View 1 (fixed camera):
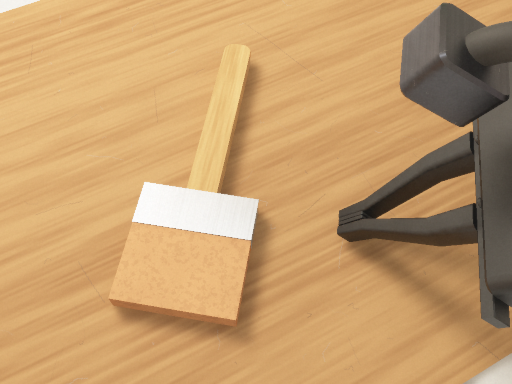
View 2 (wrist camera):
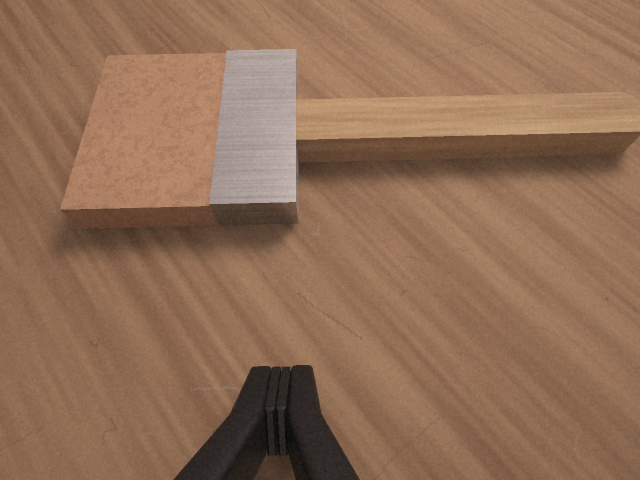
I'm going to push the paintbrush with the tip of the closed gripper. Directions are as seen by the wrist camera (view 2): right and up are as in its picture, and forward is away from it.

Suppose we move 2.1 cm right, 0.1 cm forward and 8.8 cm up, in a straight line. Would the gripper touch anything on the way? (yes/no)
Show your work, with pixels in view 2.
Path of the gripper's tip: (282, 387) to (361, 50)
Height above the table: 0.5 cm to 4.4 cm
Nothing is in the way.
Answer: no
